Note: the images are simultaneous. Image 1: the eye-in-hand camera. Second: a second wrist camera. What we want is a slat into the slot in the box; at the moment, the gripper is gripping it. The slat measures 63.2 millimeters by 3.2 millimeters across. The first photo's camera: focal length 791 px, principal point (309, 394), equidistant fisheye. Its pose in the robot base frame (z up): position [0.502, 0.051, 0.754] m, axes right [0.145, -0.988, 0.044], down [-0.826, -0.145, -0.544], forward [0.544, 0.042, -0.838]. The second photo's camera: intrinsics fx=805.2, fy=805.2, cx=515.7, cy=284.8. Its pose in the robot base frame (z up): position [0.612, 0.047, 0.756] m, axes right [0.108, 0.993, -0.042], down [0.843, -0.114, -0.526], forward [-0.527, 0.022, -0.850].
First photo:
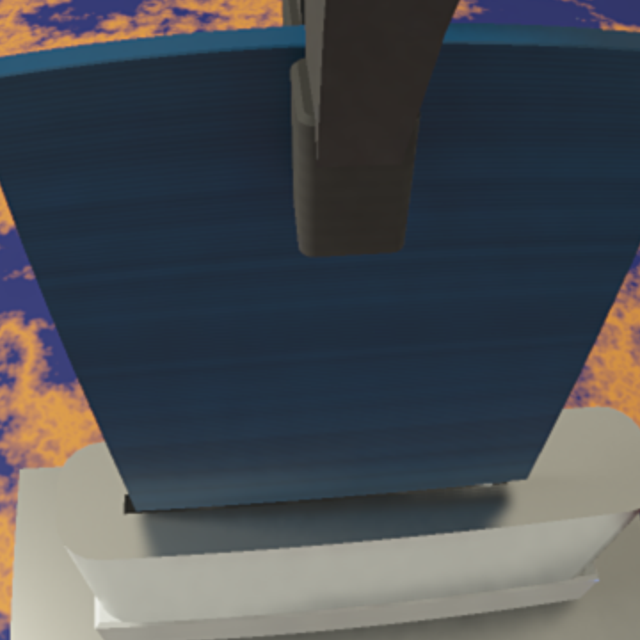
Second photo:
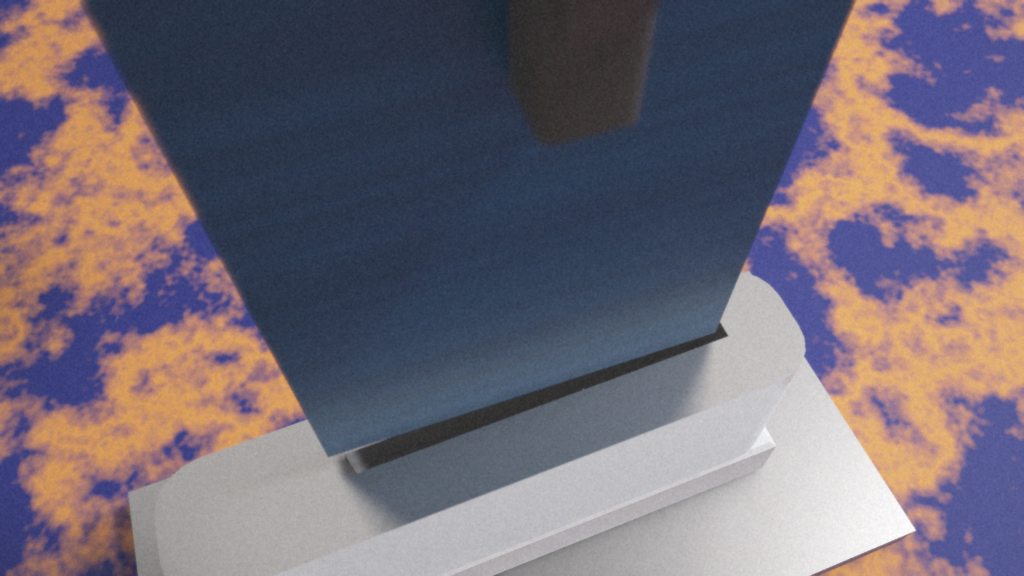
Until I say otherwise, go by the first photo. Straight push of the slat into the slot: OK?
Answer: No. Tilt the slat's back end 2° right, pivoting on its bottom. Shift the slat 0.23 cm left and 0.07 cm away from the camera. Then push it straight in.
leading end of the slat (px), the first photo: (333, 488)
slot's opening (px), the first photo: (319, 490)
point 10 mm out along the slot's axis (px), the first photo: (322, 461)
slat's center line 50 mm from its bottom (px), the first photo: (346, 280)
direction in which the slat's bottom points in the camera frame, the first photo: [0.00, 0.54, 0.84]
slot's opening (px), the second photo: (542, 393)
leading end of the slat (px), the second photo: (527, 383)
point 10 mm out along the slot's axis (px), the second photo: (541, 365)
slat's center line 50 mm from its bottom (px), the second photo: (532, 171)
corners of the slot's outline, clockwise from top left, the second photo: (344, 454), (717, 318), (728, 336), (350, 475)
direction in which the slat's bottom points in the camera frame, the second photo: [0.00, 0.54, 0.84]
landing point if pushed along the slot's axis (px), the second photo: (527, 391)
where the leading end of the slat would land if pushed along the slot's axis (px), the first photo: (332, 496)
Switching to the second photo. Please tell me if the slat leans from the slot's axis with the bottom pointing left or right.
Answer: left
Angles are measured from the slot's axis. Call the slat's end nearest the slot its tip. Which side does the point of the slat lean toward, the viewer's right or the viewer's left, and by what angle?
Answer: The viewer's left, 2°
